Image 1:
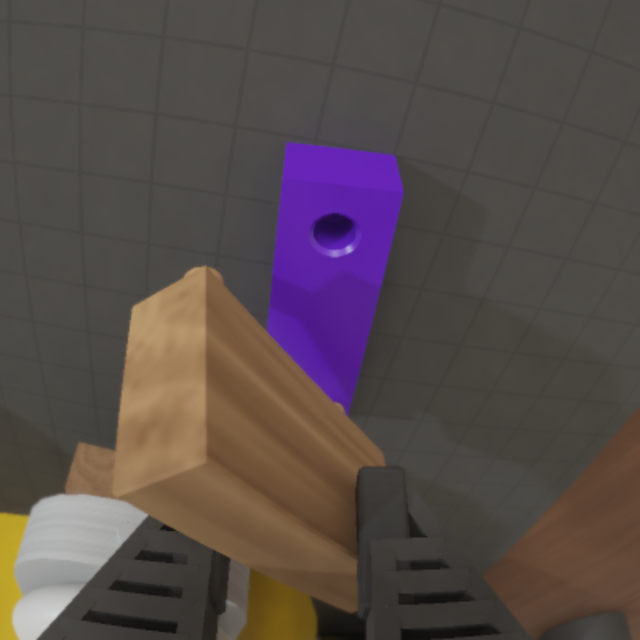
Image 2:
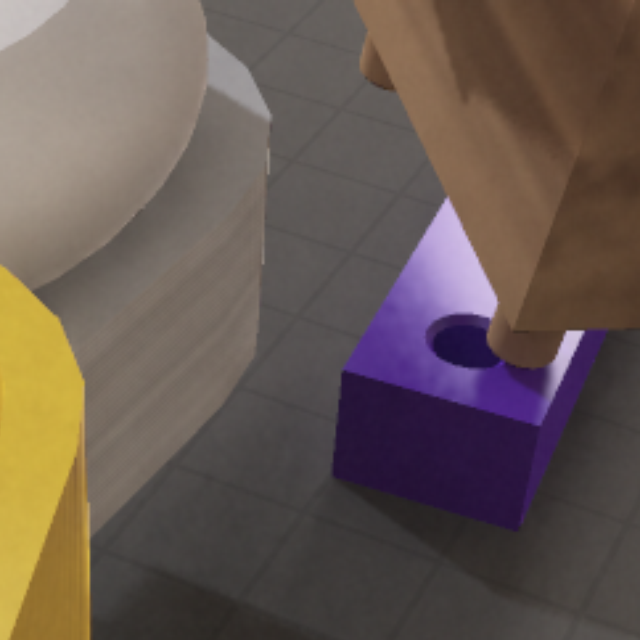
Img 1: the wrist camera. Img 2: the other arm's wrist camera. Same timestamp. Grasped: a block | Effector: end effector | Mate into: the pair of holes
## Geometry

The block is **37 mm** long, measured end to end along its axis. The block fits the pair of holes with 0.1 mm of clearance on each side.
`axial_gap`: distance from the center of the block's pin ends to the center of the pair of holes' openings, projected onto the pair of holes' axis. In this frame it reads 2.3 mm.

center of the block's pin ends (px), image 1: (272, 353)
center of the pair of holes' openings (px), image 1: (318, 332)
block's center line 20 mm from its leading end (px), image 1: (284, 454)
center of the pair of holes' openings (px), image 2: (532, 223)
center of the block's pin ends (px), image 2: (449, 203)
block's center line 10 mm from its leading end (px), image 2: (479, 106)
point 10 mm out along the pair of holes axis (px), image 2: (551, 124)
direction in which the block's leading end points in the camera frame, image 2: [-0.19, 0.63, 0.76]
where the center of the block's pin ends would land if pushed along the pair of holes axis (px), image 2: (446, 225)
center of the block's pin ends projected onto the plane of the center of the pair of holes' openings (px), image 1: (273, 343)

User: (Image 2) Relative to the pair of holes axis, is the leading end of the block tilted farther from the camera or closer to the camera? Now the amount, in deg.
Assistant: 2 deg farther

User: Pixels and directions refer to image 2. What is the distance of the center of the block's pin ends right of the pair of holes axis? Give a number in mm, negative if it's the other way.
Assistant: -7.7

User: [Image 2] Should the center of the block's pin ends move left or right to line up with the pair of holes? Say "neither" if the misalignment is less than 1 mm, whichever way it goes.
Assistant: right

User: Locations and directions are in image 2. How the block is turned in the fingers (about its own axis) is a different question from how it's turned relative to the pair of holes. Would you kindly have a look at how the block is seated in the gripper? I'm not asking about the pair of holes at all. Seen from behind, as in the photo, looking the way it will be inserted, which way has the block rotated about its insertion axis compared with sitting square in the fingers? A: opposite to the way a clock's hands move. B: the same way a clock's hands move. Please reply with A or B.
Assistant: A

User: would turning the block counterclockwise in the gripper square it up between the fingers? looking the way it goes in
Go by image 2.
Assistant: no

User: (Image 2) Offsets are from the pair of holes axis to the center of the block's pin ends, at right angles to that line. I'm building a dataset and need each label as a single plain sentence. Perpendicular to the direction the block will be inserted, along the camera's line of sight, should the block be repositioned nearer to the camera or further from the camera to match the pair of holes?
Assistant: It should be repositioned further from the camera.

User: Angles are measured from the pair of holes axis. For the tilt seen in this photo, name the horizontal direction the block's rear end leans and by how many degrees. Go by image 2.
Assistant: Right, 8°

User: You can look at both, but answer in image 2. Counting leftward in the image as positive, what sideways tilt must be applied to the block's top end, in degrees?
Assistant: 8°

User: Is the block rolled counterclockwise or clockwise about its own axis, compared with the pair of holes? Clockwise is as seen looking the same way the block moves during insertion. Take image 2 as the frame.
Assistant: counterclockwise

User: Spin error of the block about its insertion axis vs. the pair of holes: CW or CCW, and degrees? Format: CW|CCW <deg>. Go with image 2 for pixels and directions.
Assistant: CCW 36
